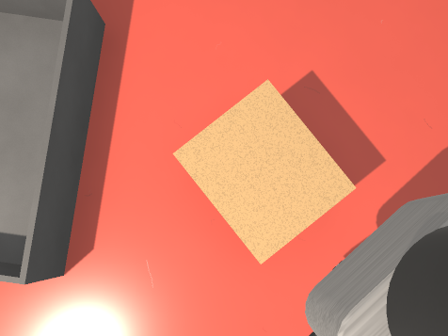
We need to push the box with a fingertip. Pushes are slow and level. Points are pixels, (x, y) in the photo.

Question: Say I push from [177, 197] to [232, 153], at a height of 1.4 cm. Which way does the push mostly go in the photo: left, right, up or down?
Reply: right

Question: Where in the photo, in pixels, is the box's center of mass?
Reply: [260, 179]

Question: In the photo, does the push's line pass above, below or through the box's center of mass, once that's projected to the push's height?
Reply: Above it

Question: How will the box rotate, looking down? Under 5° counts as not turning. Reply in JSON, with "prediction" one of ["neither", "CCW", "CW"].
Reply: {"prediction": "CW"}
